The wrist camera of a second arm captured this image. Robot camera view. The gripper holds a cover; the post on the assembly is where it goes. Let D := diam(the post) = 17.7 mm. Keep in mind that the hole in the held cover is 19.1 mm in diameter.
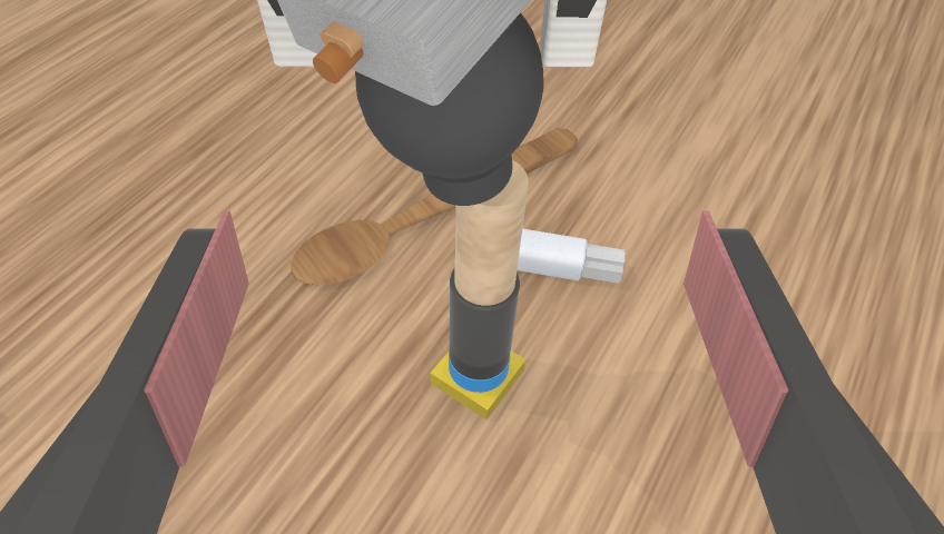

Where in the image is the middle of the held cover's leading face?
(467, 169)
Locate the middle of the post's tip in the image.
(492, 179)
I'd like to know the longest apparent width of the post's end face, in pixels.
72 px
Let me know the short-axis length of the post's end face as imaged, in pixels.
51 px
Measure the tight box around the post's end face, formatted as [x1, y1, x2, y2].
[456, 154, 528, 206]
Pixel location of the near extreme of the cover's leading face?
(466, 206)
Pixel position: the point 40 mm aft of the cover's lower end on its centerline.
(442, 43)
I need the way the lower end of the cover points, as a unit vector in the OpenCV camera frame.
[0.13, 0.50, 0.86]
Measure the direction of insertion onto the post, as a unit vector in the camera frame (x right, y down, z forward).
[-0.02, 0.61, 0.79]
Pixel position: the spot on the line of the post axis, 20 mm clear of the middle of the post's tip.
(497, 116)
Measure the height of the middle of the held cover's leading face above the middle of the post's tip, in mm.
2.9 mm
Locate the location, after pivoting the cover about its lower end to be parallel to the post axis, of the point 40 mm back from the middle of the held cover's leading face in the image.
(473, 24)
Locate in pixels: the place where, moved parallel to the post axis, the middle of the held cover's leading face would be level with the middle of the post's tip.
(467, 178)
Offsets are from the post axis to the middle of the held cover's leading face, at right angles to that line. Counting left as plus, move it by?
-6.1 mm
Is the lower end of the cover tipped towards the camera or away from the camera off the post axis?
Away
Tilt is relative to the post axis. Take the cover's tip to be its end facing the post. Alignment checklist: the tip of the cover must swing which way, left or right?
left
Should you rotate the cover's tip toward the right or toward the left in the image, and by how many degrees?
Toward the left, 8°
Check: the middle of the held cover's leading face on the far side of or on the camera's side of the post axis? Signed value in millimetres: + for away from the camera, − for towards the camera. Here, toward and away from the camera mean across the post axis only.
0.1
